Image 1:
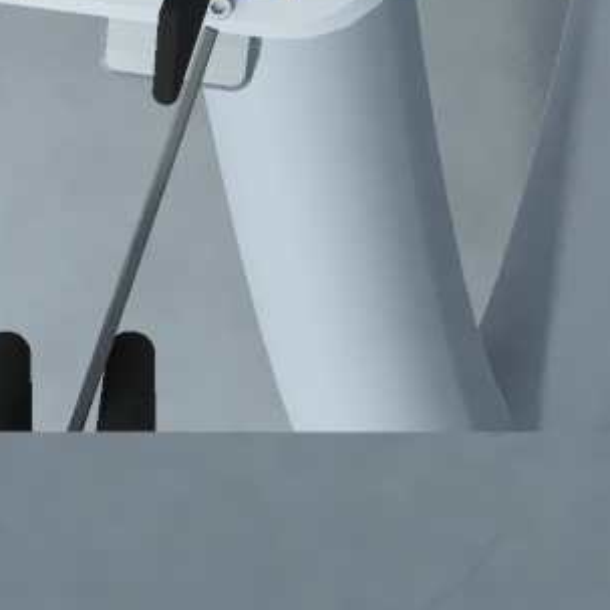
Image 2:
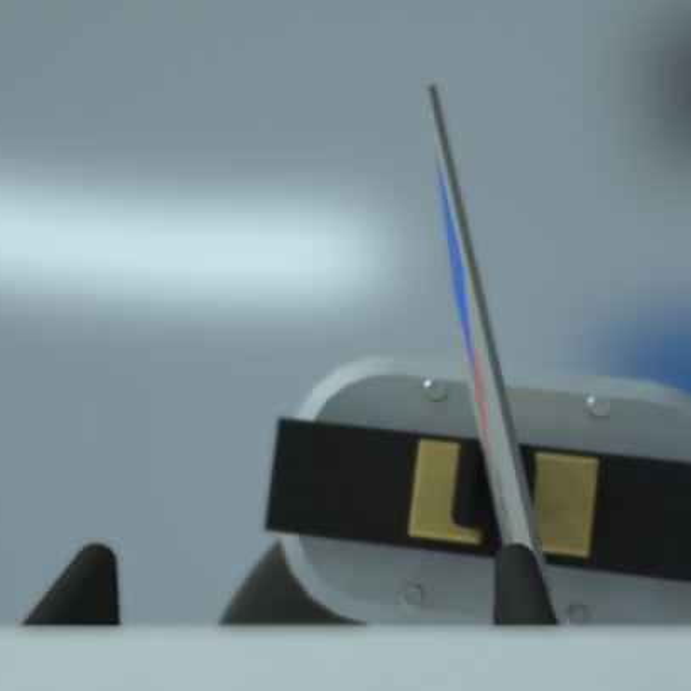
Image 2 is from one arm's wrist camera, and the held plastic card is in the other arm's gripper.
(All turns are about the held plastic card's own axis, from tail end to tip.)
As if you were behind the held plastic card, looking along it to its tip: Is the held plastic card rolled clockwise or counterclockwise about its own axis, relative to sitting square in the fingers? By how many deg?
19 deg clockwise

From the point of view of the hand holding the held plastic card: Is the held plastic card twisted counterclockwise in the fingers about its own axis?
No

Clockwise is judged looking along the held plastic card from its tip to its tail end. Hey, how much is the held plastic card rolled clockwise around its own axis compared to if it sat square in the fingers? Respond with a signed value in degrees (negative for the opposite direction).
-19
